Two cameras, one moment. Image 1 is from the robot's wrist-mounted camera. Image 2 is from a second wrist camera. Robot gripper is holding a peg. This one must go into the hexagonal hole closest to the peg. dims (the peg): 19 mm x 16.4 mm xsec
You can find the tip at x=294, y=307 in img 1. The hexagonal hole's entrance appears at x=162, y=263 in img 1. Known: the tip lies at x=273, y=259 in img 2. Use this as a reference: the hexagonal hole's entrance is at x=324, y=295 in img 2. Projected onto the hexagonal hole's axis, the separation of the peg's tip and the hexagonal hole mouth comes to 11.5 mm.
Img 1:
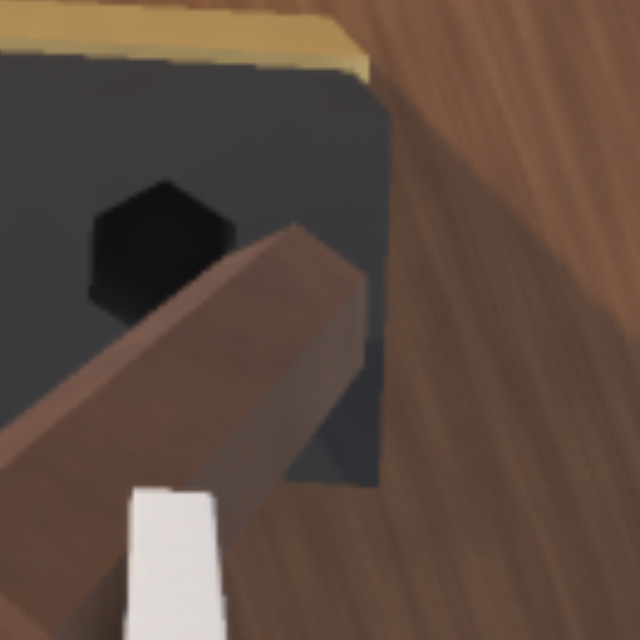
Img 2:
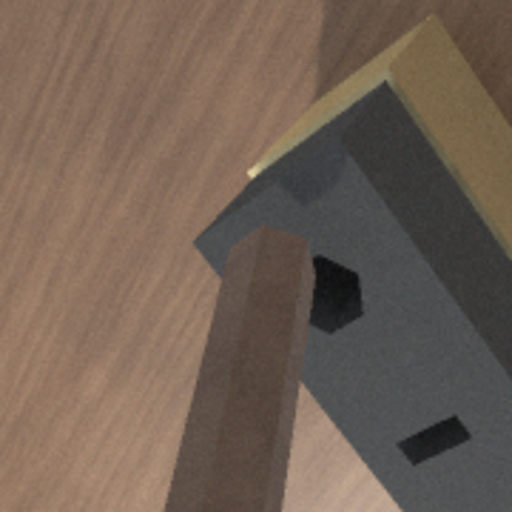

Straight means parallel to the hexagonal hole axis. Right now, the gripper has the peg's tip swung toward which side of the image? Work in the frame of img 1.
Right
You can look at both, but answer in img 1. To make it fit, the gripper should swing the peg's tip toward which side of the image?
Left
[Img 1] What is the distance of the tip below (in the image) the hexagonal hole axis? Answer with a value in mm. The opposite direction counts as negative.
2
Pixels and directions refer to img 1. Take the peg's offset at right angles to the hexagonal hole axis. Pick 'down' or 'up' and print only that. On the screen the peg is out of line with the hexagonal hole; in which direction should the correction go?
up
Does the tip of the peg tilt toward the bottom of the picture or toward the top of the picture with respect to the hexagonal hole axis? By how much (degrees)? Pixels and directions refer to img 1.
1 deg down
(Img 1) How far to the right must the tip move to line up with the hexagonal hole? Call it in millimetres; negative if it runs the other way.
-15
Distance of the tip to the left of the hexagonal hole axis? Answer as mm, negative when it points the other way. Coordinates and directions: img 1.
-15
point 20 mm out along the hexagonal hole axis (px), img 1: x=161, y=303
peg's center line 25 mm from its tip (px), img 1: x=241, y=362
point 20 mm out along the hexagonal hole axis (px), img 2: x=299, y=336
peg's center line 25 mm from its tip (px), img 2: x=258, y=336
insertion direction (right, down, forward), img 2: [0.31, -0.50, 0.81]
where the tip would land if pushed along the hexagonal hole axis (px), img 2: x=289, y=238
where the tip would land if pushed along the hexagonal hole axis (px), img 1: x=288, y=284
